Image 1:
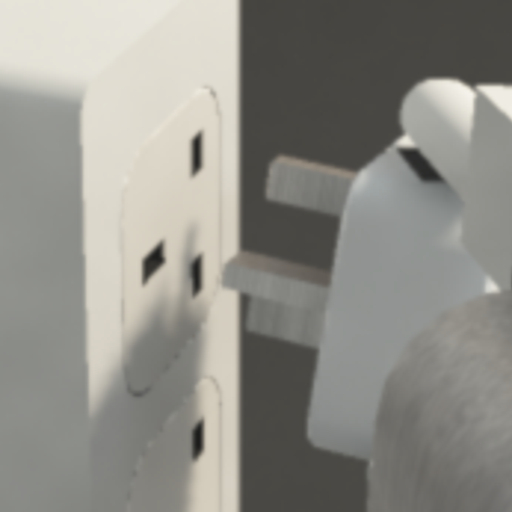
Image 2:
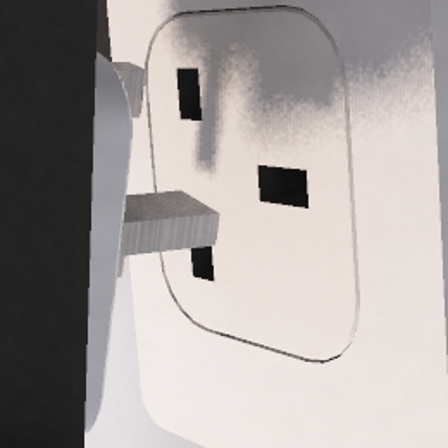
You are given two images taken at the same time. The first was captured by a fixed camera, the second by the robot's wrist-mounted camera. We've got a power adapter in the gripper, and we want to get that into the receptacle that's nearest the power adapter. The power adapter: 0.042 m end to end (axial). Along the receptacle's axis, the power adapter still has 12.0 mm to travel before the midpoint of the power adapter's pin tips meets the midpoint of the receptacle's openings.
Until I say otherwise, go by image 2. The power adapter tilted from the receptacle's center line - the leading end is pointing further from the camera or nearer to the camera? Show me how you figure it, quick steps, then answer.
If it were straight, the power adapter would be seen about 54° from end-on
It's seen about 58° from end-on
Its back end leans 58 - 54 = 4° further from the camera, so its leading end points nearer to the camera
=> Nearer
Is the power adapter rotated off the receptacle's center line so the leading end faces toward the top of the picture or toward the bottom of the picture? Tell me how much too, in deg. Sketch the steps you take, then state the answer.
Leading end at [167, 195]
10 mm back along its center line: [96, 202]
If it were straight, that would be at [99, 209]
The difference has a component of 8.1 px toward the top of the picture
At about 8.36 px/mm, that's 8.1 / 8.36 = 1.0 mm
Its back end leans asin(1.0 / 10) = 6° that way, so its leading end points toward the bottom of the picture
=> Down, 6°
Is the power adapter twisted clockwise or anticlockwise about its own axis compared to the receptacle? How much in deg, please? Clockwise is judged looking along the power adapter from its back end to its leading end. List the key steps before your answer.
Across its leading end, its midline runs from [154, 300] to [181, 84]
Matched to the receptacle, that would run from [168, 308] to [166, 80]
So it's rolled about 14° clockwise
=> Clockwise, 14°
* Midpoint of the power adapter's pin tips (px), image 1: [243, 256]
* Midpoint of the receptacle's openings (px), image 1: [173, 240]
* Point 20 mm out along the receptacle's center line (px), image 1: [291, 265]
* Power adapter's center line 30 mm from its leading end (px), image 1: [430, 302]
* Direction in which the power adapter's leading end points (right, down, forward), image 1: [-0.92, -0.21, 0.33]
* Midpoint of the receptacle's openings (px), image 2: [241, 181]
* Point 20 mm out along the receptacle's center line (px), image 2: [113, 208]
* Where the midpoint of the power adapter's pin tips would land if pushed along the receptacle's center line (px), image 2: [242, 179]
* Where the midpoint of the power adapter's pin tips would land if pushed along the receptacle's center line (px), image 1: [172, 242]
